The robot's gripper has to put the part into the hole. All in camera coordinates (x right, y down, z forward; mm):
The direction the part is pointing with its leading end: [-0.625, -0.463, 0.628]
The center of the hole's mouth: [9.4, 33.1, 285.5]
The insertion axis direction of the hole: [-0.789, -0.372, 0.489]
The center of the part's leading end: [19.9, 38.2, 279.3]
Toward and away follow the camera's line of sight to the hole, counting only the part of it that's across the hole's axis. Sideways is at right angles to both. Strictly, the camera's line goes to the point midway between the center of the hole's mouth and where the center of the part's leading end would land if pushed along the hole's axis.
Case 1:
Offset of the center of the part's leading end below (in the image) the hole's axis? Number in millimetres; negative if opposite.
0.0
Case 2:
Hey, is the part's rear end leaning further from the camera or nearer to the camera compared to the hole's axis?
Nearer
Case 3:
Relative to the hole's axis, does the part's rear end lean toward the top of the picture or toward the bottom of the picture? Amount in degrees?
10° down
